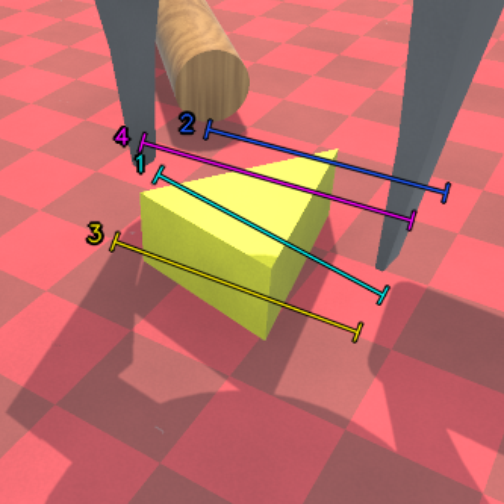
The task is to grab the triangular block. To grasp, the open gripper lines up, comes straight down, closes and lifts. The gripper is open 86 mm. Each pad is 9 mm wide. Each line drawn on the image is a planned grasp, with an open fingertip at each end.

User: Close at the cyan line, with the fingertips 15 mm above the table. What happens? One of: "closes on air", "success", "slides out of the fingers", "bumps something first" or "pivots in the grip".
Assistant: success
